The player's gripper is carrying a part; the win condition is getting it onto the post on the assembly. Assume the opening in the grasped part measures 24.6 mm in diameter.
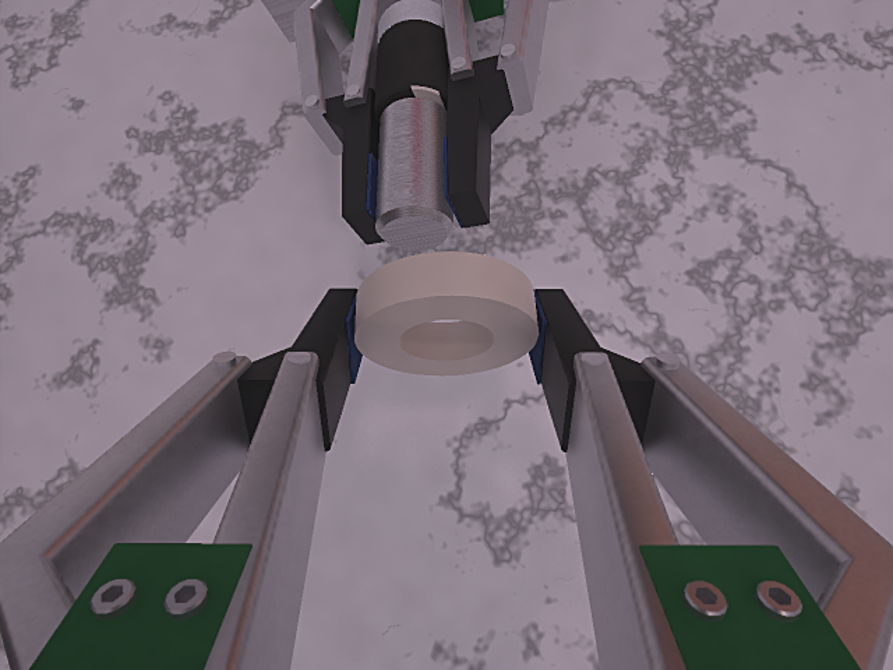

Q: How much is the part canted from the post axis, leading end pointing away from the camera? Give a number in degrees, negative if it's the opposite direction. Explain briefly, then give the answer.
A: If it were straight, the part would be seen about 66° from end-on
It's seen about 60° from end-on
Its tail end leans 66 - 60 = 6° nearer to the camera, so its leading end points further from the camera
=> 6
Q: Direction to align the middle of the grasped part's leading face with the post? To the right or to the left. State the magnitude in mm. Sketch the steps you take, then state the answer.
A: Leading end at x=445, y=301, post at x=414, y=234
Gap along the axis ≈ 24.8 mm
Pushed straight on, it lands at x=444, y=221
Its miss has a component of 29.8 px to the right
Scale that way ≈ 3.46 px/mm
Offset = 29.8 / 3.46 = 8.6 mm
=> Left, 8.6 mm
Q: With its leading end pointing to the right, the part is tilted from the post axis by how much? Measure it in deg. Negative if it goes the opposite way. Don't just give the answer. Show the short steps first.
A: Leading end at x=445, y=301
10 mm back along its center line: x=446, y=335
If it were straight, that would be at x=445, y=336
The difference has a component of 0.6 px to the right
At about 3.85 px/mm, that's 0.6 / 3.85 = 0.2 mm
Its tail end leans asin(0.2 / 10) = 1° that way, so its leading end points to the left
=> -1
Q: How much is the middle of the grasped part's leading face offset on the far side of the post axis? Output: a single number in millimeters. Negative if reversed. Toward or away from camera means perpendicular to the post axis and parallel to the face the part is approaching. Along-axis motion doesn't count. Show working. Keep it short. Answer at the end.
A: Leading end at x=445, y=301, post at x=414, y=234
Gap along the axis ≈ 24.8 mm
Pushed straight on, it lands at x=444, y=221
Its miss has a component of 12.8 px nearer to the camera
Scale that way ≈ 1.87 px/mm
Offset = 12.8 / 1.87 = 6.8 mm
=> -6.8
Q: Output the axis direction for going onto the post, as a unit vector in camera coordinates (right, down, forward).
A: [-0.01, -0.93, 0.37]
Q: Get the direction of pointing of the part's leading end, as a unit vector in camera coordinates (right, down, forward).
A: [-0.03, -0.89, 0.45]
